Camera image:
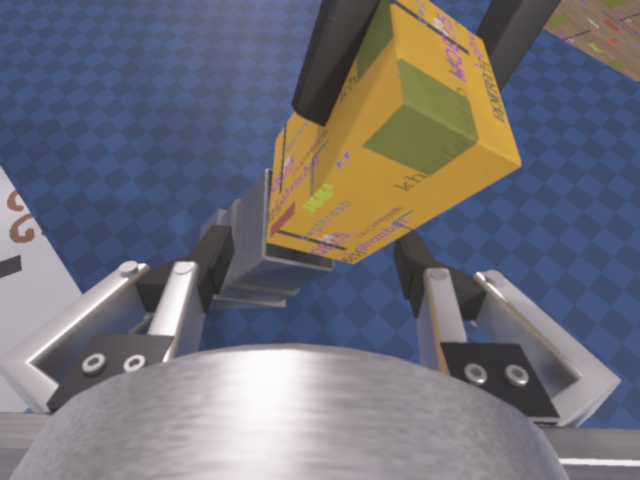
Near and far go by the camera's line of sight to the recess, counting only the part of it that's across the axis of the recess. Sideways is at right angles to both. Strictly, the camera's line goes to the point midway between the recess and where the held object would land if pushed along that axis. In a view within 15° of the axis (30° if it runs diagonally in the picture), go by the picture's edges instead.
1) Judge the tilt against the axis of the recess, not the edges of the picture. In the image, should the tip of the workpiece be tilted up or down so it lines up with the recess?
up
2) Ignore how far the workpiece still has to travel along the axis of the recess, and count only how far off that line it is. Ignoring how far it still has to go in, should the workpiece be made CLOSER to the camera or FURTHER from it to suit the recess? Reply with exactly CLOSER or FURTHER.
FURTHER
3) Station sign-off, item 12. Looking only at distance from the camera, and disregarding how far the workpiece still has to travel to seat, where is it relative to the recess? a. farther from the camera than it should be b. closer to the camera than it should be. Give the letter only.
b
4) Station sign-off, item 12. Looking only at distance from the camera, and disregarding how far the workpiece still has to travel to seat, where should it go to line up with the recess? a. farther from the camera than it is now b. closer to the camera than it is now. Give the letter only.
a
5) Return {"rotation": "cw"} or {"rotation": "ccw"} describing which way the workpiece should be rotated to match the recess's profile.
{"rotation": "ccw"}
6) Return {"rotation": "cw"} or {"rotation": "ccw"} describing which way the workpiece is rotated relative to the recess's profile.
{"rotation": "cw"}
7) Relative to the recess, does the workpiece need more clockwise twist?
No.
